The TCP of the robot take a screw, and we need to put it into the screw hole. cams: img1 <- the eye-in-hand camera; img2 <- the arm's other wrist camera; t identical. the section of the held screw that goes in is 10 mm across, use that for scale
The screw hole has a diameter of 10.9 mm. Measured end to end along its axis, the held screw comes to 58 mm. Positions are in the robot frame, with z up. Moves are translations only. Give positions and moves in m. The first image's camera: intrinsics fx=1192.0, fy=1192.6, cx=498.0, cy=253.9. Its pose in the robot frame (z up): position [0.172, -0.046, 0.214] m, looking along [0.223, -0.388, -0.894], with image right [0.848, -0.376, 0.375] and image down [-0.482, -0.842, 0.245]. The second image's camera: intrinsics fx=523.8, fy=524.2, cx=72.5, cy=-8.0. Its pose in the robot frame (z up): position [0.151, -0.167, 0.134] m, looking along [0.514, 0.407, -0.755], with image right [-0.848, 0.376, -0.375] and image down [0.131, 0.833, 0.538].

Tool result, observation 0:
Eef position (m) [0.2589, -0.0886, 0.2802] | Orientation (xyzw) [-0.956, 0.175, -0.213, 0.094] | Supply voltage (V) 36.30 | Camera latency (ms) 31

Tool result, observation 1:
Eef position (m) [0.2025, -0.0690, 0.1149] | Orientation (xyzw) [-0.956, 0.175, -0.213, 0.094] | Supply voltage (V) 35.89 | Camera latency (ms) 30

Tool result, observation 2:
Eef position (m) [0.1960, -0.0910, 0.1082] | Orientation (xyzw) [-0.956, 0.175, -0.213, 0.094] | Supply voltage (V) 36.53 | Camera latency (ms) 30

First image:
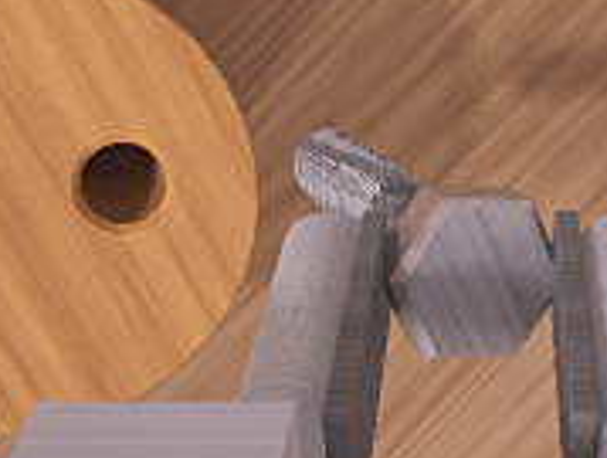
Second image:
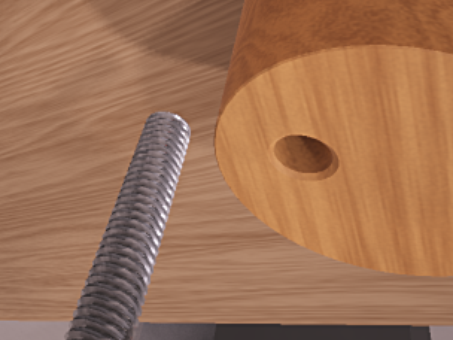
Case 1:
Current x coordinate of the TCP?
0.1960 m
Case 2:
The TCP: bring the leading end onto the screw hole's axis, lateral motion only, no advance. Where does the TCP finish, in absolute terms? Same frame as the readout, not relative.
[0.1712, -0.0812, 0.1082]
